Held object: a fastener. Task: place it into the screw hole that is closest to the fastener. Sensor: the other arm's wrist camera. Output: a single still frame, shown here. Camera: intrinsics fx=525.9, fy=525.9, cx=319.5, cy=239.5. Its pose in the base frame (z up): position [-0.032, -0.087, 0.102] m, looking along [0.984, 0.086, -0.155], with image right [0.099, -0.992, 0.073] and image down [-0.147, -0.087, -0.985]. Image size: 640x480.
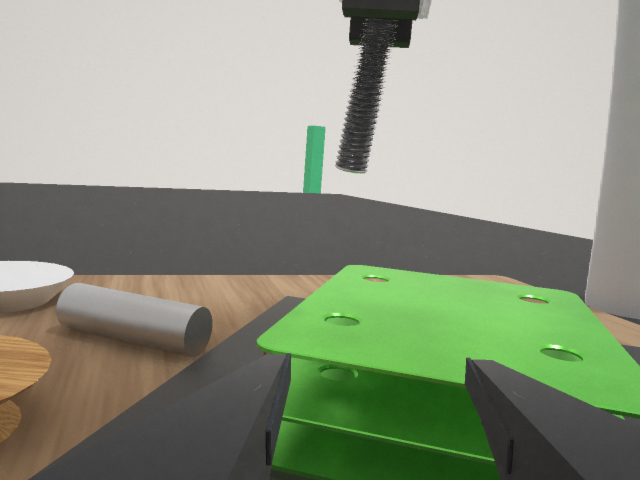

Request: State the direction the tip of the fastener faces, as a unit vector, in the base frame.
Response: [0.19, 0.13, -0.97]

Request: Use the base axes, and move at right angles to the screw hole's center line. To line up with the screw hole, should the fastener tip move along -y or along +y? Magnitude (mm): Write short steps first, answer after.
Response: Move right ≈ 1.4 mm, along [0.04, -1.00, 0.00]
Move to the far side ≈ -4.4 mm, along [1.00, 0.04, 0.00]
y: 1.4 × -1.0 + -4.4 × 0.04 = -1.6 mm
=> 1.6 mm -y

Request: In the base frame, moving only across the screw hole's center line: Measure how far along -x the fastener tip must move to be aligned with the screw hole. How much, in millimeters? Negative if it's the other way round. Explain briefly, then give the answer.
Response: Move right ≈ 1.4 mm, along [0.04, -1.00, 0.00]
Move to the far side ≈ -4.4 mm, along [1.00, 0.04, 0.00]
x: 1.4 × 0.04 + -4.4 × 1.0 = -4.3 mm
=> +4.3

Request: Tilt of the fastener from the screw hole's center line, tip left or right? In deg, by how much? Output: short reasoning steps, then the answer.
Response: Tip at (350,169)
30 mm back along its center line: (368,82)
If it were straight, that would be at (357,81)
The difference has a component of 10.5 px right
At about 2.96 px/mm, that's 10.5 / 2.96 = 3.5 mm
Its top leans asin(3.5 / 30) = 7° that way, so its tip points left
=> 7° left

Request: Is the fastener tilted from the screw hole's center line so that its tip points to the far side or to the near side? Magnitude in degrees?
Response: 11° to the far side

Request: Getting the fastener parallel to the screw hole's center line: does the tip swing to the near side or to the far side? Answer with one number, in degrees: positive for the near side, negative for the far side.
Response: +11

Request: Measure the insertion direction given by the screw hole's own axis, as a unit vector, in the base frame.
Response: [0.00, 0.00, -1.00]

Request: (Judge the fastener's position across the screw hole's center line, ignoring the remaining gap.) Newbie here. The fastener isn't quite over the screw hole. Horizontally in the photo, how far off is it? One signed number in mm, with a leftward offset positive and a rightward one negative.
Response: +1.4 mm

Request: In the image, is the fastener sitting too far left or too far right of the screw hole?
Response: Left

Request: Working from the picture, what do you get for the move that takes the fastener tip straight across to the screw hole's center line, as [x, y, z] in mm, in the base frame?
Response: [-4.4, -1.5, 0.0]

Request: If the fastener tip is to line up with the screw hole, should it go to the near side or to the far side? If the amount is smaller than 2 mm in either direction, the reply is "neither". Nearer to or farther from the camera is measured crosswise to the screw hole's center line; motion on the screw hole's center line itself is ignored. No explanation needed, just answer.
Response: Near side

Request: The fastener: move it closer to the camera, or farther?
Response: Closer

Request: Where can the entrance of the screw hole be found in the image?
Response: (342,319)

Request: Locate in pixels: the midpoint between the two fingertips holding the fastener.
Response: (379,30)

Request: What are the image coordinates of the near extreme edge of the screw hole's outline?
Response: (341,324)

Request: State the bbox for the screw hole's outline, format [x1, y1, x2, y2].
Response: [324, 313, 359, 324]

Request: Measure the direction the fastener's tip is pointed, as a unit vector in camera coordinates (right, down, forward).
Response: [-0.18, 0.92, 0.34]

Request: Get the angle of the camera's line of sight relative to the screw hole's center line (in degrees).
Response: 73

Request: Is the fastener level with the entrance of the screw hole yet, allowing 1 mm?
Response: No

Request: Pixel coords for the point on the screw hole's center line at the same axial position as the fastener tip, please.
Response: (354,169)

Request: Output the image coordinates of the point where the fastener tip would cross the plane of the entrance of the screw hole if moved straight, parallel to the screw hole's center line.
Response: (338,315)
